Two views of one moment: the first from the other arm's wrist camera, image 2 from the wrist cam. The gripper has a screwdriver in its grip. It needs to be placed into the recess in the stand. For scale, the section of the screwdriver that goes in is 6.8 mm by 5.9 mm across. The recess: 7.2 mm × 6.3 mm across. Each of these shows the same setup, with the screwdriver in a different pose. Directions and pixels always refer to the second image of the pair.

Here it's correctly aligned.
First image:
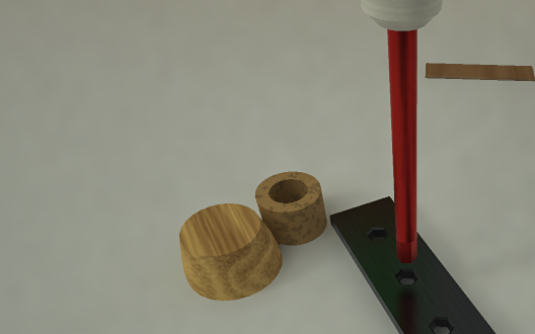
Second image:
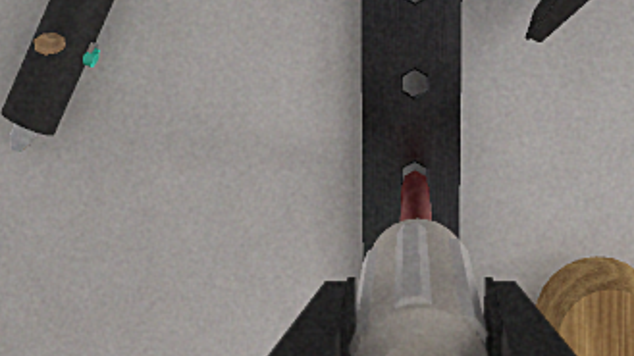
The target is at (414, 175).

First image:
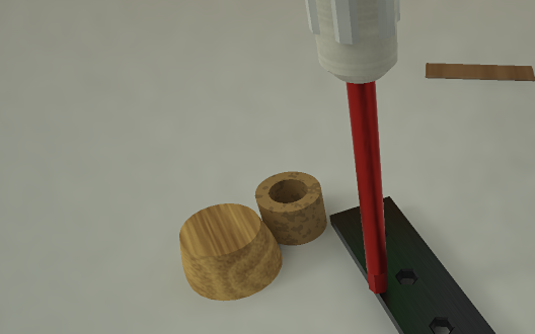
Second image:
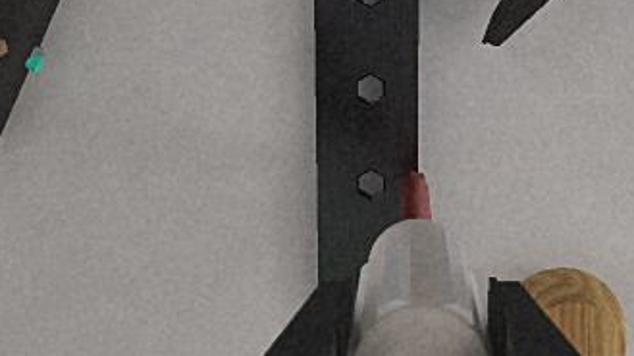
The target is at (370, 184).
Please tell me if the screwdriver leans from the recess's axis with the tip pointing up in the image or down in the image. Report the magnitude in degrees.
0.0 degrees

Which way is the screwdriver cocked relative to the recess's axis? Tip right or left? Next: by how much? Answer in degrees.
0.0 degrees

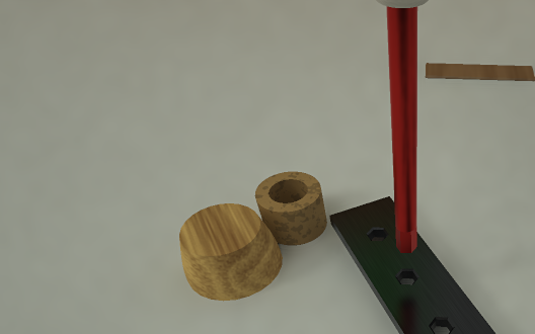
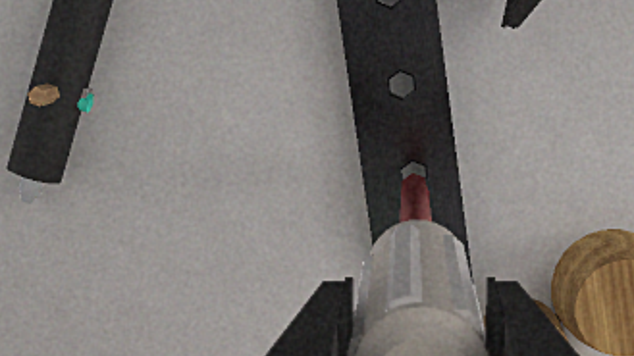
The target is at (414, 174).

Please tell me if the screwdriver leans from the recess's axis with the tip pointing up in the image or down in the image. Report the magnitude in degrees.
0.4 degrees down

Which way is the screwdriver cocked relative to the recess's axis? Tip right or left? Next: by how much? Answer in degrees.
0.1 degrees left

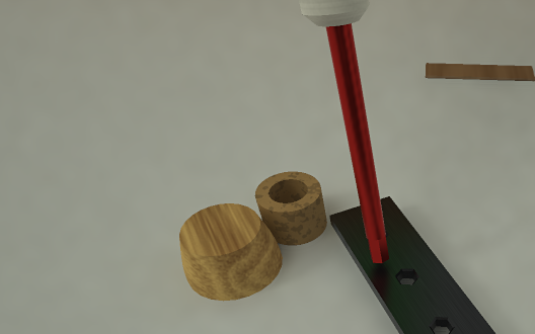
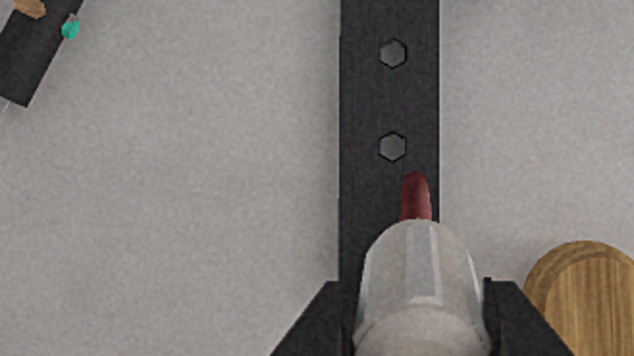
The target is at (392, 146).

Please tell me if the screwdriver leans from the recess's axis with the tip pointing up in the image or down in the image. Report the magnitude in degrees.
13.0 degrees up

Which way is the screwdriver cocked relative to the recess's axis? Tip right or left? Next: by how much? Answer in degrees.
0.2 degrees right
